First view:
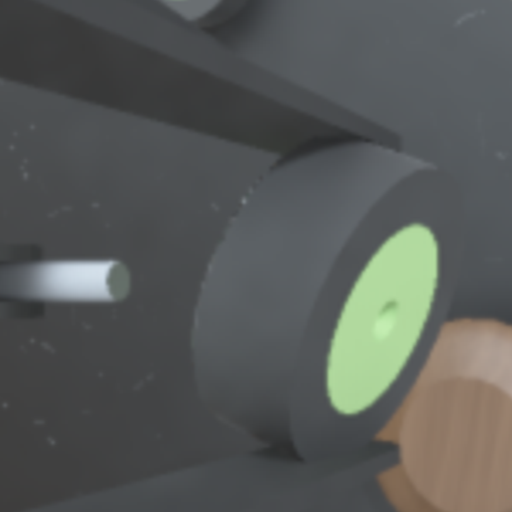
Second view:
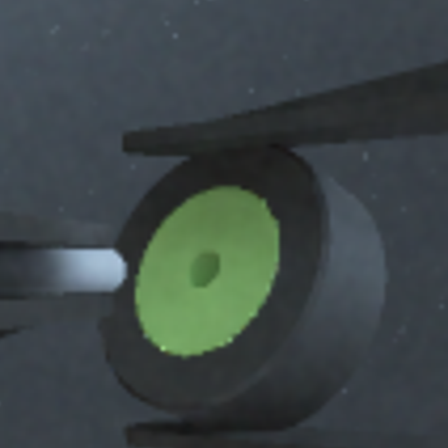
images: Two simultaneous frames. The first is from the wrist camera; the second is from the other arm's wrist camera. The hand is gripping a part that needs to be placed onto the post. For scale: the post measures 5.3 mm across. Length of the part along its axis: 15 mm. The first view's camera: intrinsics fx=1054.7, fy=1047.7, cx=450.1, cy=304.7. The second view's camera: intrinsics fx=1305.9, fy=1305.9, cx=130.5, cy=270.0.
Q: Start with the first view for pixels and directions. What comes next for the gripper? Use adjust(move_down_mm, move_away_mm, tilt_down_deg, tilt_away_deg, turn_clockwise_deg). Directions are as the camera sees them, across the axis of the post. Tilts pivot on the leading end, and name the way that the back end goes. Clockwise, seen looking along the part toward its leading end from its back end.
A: adjust(0.2, -3.5, -21, 4, 0)
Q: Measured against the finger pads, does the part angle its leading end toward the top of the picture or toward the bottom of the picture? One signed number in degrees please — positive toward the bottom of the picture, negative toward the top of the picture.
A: -21.1
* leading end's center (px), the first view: (292, 279)
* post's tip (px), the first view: (118, 281)
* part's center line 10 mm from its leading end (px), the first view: (355, 307)
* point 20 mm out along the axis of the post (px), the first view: (250, 281)
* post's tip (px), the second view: (108, 270)
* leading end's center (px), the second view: (204, 269)
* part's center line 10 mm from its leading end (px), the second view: (246, 293)
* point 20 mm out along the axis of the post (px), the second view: (205, 270)
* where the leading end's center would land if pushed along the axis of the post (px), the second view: (87, 269)
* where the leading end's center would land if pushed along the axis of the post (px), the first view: (133, 280)
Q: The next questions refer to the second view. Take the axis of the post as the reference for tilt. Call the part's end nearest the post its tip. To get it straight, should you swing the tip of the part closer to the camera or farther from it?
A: closer
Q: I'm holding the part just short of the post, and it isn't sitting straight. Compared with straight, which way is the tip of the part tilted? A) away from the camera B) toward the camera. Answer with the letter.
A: A
